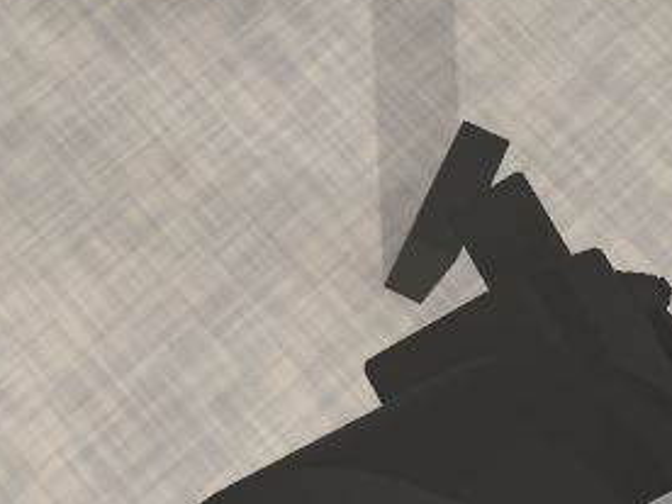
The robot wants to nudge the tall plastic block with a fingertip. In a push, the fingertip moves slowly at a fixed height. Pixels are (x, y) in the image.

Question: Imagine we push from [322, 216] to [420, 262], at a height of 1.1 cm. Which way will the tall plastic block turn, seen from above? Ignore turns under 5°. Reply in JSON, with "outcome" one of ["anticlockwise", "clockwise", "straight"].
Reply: {"outcome": "anticlockwise"}
